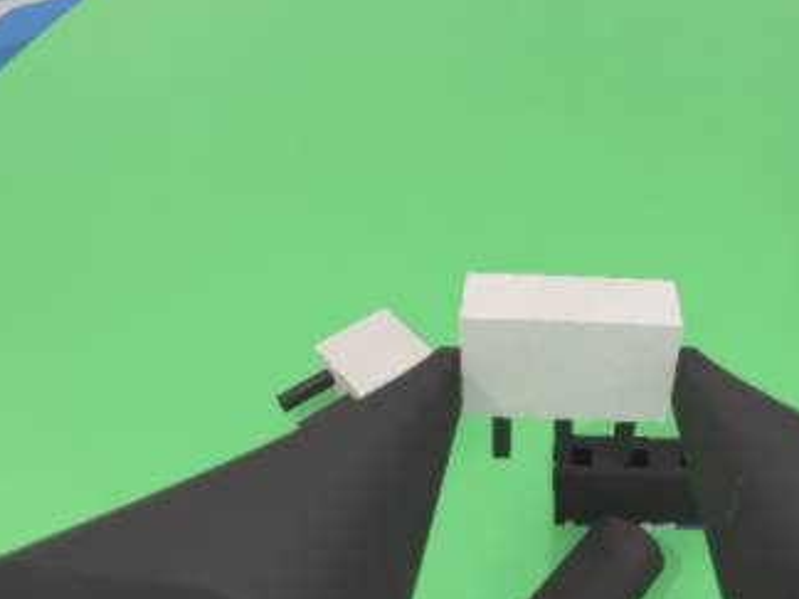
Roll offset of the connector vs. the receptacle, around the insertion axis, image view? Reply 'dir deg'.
ccw 3.0
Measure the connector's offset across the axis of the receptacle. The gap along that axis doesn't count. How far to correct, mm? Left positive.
-15 mm
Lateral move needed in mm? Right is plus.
15 mm
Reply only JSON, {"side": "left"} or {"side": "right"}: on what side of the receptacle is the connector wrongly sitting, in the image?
{"side": "left"}
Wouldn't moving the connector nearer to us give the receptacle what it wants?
No
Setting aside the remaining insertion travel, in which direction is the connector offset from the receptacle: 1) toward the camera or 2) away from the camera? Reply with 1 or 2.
1
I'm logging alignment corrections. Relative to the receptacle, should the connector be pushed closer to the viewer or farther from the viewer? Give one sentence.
It should be pushed farther from the viewer.
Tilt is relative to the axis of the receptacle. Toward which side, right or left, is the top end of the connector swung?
right
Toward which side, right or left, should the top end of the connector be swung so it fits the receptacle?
left
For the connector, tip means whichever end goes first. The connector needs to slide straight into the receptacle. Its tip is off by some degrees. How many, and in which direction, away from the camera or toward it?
4.4 degrees, toward the camera.
